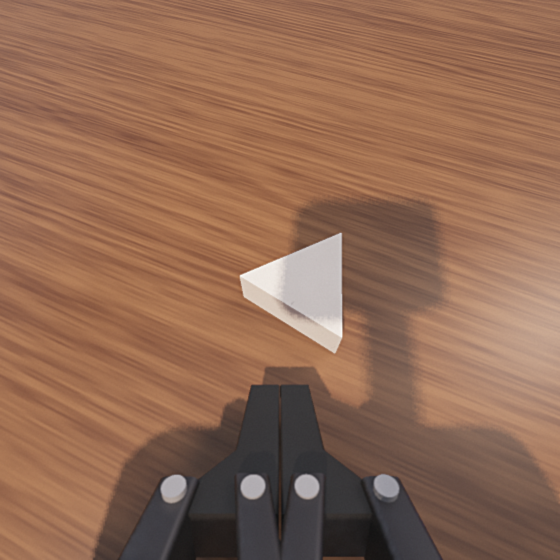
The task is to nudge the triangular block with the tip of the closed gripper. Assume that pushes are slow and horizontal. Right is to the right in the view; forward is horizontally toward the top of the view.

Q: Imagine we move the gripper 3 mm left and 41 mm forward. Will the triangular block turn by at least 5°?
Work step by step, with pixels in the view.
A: The push goes from (279, 403) to (269, 277).
In the view, it goes mostly up.
The center of mass is at (306, 290).
The push's line passes left of the center of mass.
Pushing up, left of the center of mass, turns it clockwise.
Answer: Yes
